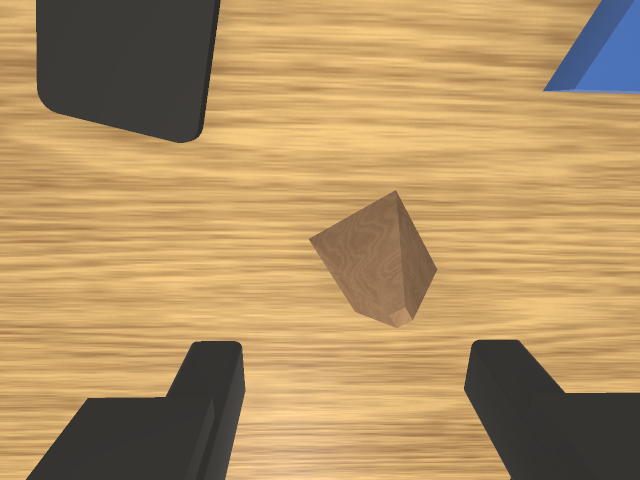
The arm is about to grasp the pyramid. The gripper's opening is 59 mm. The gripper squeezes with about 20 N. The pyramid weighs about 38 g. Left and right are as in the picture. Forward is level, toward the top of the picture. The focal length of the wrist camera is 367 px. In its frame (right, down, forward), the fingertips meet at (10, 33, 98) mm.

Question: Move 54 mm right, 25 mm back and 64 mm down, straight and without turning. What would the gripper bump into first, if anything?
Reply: The pyramid

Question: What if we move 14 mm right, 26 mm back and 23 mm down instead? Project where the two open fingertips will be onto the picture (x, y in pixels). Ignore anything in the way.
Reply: (301, 381) and (469, 379)

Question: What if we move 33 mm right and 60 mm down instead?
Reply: (348, 269) and (487, 269)

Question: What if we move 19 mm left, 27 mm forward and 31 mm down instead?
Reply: (193, 230) and (378, 230)

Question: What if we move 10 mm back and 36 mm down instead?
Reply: (263, 321) and (423, 320)
